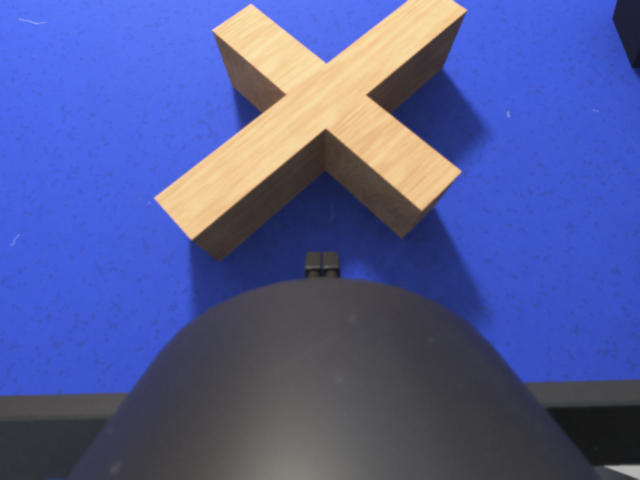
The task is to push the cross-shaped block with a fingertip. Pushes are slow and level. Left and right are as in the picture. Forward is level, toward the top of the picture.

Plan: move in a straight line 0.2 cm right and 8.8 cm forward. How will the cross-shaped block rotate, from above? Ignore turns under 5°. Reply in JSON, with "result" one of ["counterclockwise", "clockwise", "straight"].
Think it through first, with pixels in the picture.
The push goes from (322, 270) to (327, 95).
In the picture, it goes mostly up.
The center of mass is at (326, 120).
The push's line passes through the center of mass.
Pushing up, through the center of mass, slides it with almost no turn.
Answer: {"result": "straight"}

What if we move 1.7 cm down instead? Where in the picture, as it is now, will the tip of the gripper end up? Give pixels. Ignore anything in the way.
(322, 279)

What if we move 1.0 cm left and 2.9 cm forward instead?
(299, 205)
